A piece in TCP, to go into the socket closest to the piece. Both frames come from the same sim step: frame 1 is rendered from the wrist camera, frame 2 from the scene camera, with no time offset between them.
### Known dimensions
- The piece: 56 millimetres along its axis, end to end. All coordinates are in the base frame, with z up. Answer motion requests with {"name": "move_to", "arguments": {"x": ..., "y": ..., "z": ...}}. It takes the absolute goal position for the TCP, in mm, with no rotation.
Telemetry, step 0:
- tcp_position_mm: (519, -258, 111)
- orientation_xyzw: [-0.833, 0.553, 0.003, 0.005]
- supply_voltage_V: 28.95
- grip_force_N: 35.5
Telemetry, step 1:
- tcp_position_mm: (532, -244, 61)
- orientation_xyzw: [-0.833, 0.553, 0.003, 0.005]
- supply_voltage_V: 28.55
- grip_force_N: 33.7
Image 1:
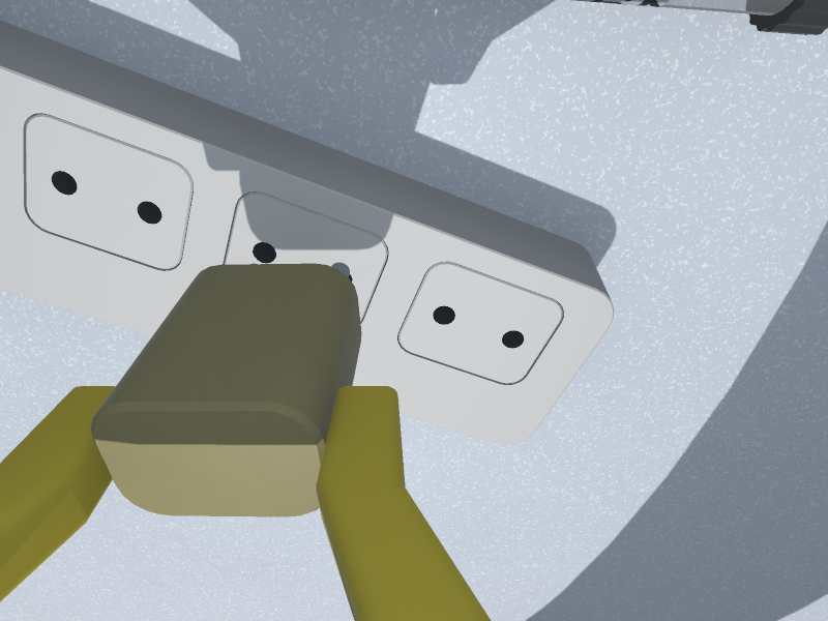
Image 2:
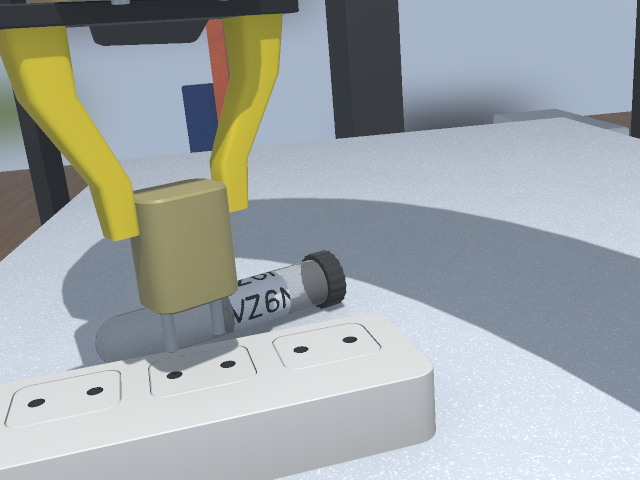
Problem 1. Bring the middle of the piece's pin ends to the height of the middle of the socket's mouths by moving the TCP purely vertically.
{"name": "move_to", "arguments": {"x": 532, "y": -244, "z": 52}}
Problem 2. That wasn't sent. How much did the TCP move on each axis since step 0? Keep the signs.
(13, 14, -50)
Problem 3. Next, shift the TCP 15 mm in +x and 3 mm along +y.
{"name": "move_to", "arguments": {"x": 547, "y": -241, "z": 61}}
